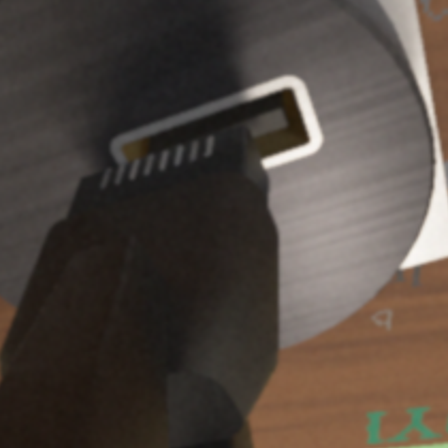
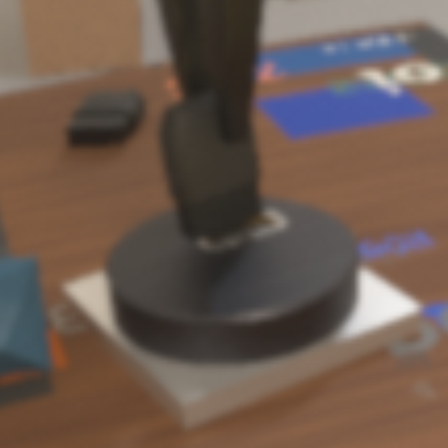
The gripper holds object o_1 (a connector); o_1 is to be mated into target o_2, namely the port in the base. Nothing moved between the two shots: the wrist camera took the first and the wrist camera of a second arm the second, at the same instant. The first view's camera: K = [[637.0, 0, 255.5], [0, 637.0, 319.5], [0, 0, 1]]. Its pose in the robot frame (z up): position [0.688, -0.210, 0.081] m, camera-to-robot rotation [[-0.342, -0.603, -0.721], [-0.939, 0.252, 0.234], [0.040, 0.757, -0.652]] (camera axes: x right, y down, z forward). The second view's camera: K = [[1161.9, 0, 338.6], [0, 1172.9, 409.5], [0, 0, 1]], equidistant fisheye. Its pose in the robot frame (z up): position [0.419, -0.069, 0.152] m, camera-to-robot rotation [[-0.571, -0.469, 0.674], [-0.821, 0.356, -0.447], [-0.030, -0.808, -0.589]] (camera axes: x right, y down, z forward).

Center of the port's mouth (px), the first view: [216, 144]
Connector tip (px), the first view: [174, 179]
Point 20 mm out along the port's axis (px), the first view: [216, 269]
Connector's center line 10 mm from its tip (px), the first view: [162, 235]
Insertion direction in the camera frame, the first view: [-0.04, -0.76, 0.65]
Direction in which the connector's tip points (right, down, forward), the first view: [0.03, -0.72, 0.69]
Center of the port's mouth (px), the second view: [240, 230]
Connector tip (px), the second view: [222, 225]
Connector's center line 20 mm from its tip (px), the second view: [209, 150]
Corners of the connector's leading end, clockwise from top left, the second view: [179, 234], [249, 207], [265, 215], [193, 243]
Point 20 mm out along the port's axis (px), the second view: [234, 156]
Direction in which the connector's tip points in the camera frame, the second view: [0.11, 0.82, 0.56]
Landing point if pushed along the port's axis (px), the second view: [223, 236]
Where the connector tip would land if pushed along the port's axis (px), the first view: [175, 162]
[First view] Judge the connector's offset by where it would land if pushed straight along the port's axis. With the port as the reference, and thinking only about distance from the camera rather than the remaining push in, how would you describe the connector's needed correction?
Closer to the camera
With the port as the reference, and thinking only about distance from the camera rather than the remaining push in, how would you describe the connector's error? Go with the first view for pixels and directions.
Further from the camera than the target
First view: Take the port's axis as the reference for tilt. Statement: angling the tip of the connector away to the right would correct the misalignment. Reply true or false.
false
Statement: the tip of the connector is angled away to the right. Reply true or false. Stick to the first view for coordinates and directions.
true
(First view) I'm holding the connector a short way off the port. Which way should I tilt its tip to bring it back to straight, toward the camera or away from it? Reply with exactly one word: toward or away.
toward
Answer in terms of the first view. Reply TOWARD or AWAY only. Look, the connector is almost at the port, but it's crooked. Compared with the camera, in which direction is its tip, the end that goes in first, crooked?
AWAY
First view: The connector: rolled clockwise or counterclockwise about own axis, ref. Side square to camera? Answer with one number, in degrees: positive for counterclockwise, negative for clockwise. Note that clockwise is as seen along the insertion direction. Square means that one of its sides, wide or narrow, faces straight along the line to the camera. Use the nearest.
35
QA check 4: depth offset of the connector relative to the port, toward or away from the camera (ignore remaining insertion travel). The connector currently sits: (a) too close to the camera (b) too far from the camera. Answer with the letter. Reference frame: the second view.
a
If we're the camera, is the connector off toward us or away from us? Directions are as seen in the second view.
toward us
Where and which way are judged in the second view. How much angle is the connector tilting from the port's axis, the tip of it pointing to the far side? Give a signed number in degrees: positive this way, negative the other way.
-2
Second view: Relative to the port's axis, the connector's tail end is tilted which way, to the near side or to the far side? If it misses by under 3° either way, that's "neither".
neither
